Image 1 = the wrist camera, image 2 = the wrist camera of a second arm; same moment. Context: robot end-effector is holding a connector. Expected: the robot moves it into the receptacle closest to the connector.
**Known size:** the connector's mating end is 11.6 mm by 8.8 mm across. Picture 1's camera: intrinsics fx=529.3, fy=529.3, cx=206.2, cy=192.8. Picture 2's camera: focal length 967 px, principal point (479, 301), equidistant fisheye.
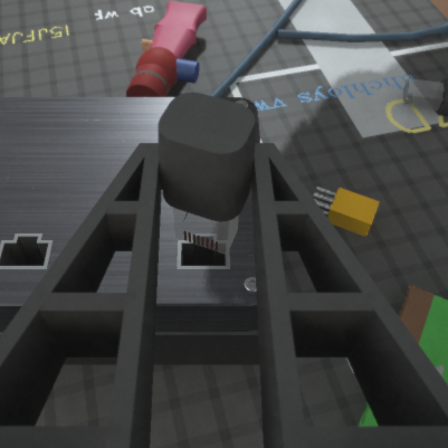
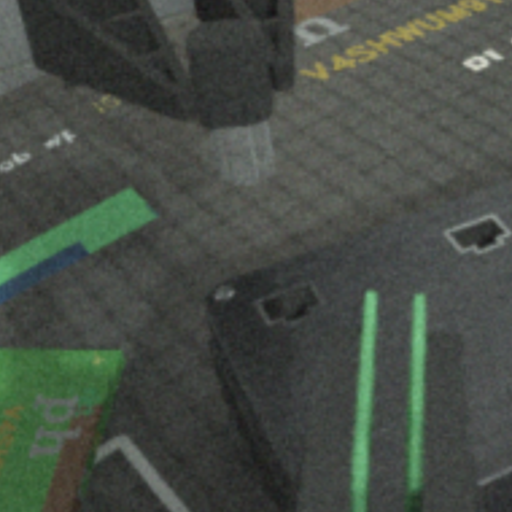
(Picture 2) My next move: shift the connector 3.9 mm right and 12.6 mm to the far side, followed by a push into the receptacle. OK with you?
No. That move goes the wrong way. Roll the connector 22° counterclockwise, as seen from its back end. Shift the connector 3.9 mm right and 12.6 mm to the near side. Then slide it straight in.
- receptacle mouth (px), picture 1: (203, 254)
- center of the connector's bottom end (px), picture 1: (206, 234)
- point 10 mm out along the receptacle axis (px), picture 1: (203, 233)
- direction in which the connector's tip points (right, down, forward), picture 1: [0.00, 0.61, 0.79]
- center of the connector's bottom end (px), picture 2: (247, 170)
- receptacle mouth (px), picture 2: (289, 302)
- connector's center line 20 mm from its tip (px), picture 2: (233, 91)
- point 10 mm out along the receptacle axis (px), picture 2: (283, 269)
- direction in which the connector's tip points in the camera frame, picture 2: [0.01, 0.73, 0.69]
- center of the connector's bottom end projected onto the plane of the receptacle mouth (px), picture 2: (266, 270)
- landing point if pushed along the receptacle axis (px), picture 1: (206, 298)
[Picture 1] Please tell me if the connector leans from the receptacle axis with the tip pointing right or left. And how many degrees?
0°
